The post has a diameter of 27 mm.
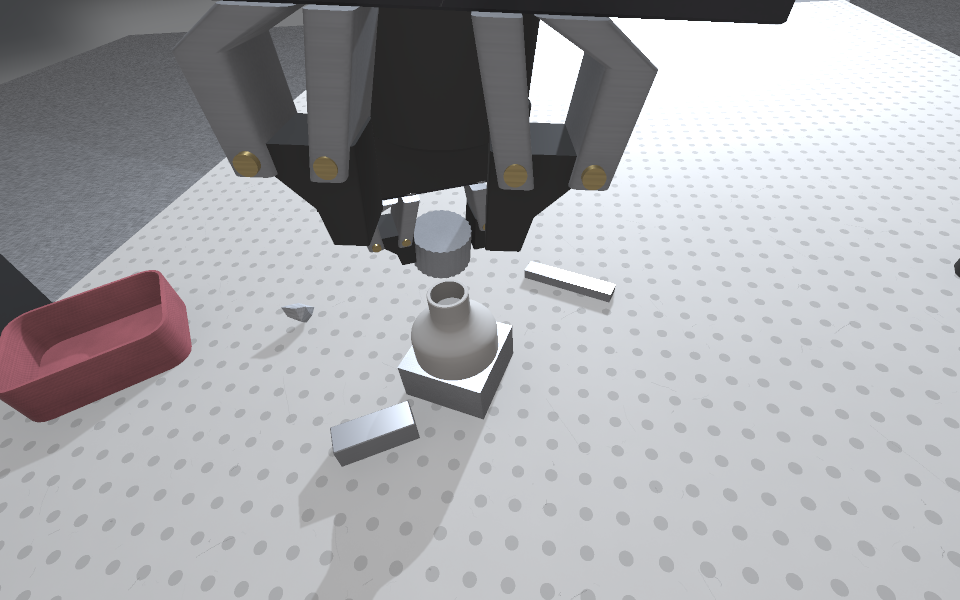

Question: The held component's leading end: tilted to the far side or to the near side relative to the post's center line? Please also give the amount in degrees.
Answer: far side, 10°
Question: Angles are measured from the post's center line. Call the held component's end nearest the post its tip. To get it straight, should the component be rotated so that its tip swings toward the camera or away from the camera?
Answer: Toward the camera
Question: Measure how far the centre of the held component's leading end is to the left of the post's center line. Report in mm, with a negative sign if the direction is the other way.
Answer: -0.5
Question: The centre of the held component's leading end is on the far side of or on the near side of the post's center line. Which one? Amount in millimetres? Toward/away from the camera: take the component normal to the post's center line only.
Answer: near side, 0.1 mm
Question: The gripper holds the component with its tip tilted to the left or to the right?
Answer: The tip is tilted to the left.
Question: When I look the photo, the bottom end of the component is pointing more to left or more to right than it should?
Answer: left
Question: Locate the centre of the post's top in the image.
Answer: [447, 292]
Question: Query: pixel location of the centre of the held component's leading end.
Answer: [441, 256]
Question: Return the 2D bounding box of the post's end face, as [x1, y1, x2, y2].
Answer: [427, 279, 467, 307]
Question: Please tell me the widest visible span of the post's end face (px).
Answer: 41 px
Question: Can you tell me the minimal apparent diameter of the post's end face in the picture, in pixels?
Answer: 27 px
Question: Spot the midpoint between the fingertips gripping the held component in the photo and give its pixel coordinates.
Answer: [441, 245]
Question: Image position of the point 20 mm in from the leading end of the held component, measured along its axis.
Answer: [441, 232]
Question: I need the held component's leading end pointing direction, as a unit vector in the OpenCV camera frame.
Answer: [-0.05, 0.60, 0.79]
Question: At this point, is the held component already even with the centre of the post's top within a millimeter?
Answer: no
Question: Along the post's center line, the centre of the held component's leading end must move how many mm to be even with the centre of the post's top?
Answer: 29.5 mm
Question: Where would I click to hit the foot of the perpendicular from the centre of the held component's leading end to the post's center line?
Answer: [440, 256]
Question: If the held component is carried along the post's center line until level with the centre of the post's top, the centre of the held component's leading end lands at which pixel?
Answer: [448, 292]
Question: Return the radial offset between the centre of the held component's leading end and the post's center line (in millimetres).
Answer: 0.5 mm
